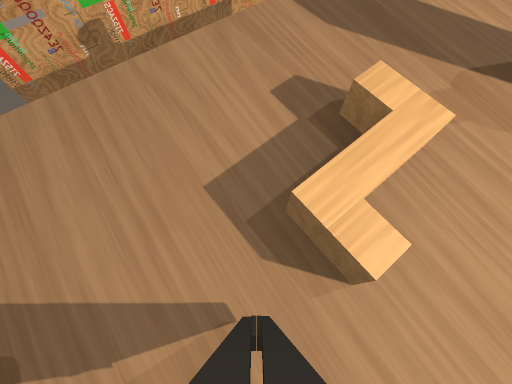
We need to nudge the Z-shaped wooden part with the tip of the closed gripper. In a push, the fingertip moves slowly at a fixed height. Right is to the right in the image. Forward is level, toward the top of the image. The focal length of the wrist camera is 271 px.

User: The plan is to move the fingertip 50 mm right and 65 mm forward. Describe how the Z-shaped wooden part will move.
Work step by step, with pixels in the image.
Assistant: The push goes from (256, 322) to (342, 198).
In the image, it goes mostly up.
The center of mass is at (367, 165). Projected to the push's height, it's at (364, 168).
The push's line passes through the center of mass.
Pushing up, through the center of mass, slides it with almost no turn.
Answer: It slides along with almost no turn.
